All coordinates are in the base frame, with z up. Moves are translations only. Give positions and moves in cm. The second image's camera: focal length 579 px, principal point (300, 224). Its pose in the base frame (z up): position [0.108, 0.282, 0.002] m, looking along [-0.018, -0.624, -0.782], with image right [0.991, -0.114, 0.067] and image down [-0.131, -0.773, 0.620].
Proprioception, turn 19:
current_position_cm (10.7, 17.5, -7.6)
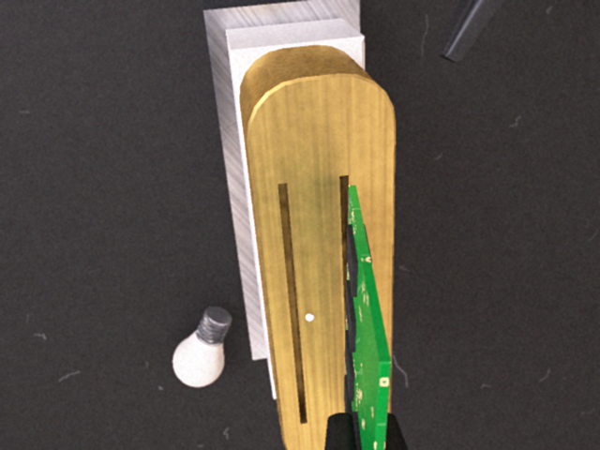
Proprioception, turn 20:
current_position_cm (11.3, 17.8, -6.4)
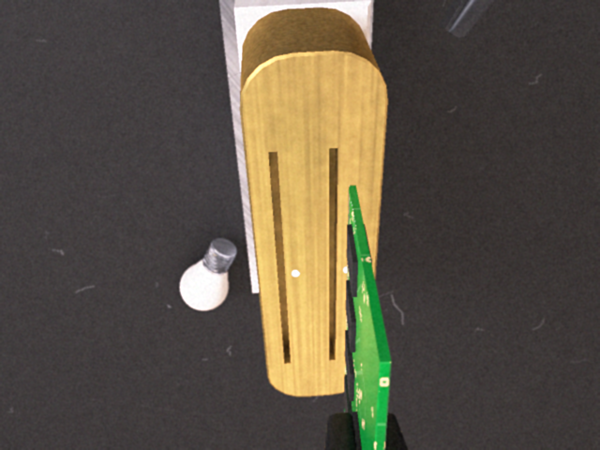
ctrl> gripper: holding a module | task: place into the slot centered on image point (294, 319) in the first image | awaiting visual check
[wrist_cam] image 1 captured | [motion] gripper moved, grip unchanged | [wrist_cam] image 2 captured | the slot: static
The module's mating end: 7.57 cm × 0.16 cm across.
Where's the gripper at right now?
(11.3, 17.8, -6.4)

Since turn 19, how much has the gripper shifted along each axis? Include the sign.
(0.6, 0.3, 1.2)

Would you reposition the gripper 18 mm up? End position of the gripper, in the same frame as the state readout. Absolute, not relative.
(11.3, 17.8, -4.6)
